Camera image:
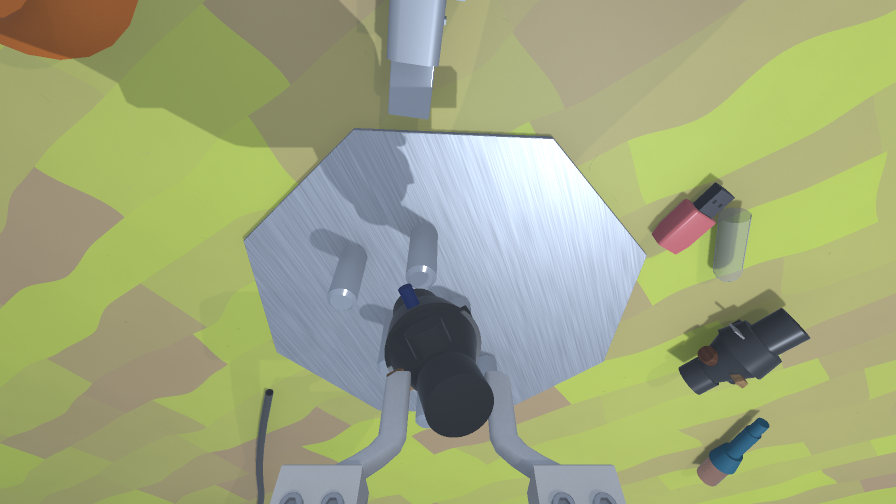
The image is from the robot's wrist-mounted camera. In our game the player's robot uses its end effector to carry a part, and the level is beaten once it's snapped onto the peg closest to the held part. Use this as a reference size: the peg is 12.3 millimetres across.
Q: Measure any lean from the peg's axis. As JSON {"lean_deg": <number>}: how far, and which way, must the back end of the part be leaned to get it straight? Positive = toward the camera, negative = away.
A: {"lean_deg": -23}

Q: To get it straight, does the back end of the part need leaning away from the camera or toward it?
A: Away from the camera

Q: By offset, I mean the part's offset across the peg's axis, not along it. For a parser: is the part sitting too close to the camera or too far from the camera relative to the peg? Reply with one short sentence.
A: It is too far from the camera.

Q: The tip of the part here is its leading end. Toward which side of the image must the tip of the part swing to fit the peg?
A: Right
